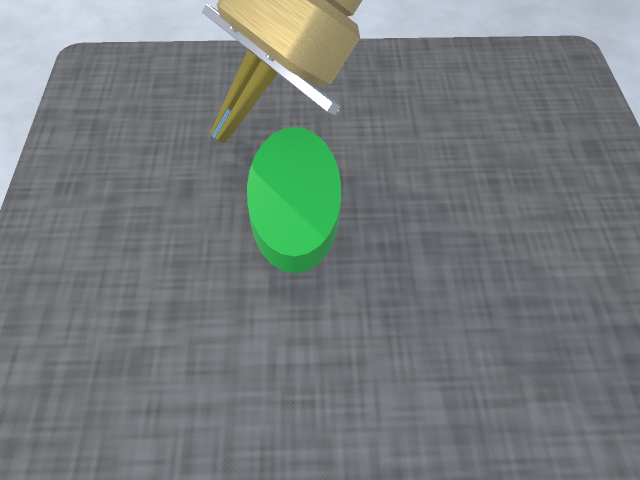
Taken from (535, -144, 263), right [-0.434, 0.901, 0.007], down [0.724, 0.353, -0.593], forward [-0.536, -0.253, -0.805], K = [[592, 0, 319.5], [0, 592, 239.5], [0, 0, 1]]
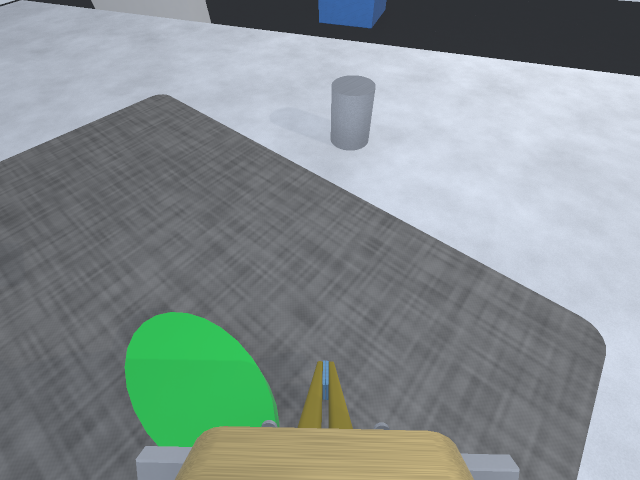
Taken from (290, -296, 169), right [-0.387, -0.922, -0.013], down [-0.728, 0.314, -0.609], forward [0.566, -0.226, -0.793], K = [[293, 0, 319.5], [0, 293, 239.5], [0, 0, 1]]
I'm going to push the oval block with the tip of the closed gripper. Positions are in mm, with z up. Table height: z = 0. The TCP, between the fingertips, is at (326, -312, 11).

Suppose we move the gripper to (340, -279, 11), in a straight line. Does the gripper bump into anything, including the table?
Yes.
